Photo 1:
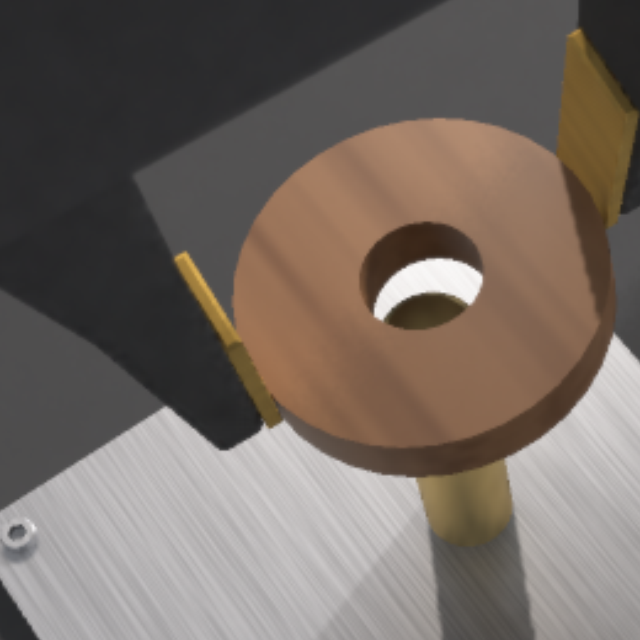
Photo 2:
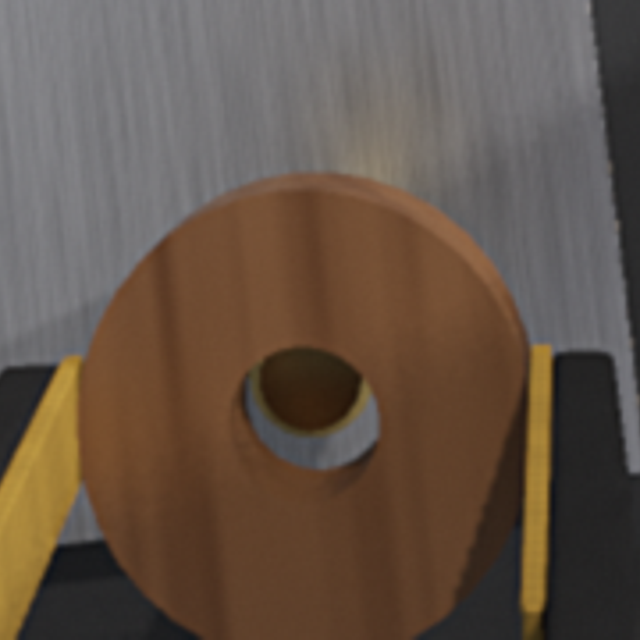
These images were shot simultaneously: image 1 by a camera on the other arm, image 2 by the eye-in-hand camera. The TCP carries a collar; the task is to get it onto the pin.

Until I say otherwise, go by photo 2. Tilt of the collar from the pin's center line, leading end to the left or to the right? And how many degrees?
right, 4°

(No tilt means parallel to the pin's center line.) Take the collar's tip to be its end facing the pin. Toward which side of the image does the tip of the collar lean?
Right
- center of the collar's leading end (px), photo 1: (433, 310)
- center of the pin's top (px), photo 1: (429, 333)
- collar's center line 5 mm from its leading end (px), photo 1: (426, 289)
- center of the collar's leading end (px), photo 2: (317, 394)
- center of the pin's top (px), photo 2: (310, 378)
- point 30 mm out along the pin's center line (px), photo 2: (271, 513)
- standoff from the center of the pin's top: 4.2 mm
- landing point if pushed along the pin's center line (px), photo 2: (322, 378)
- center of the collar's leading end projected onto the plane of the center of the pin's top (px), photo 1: (437, 328)

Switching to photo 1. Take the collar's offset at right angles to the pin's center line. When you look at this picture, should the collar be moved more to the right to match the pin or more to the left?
left

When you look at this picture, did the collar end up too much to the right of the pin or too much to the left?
right
